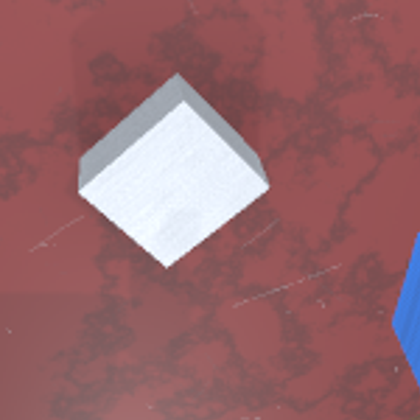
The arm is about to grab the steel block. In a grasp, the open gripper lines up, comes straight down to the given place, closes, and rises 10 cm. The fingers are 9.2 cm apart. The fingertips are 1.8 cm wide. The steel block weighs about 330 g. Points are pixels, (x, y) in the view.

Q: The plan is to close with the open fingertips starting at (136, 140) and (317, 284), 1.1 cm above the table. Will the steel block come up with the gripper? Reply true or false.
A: false
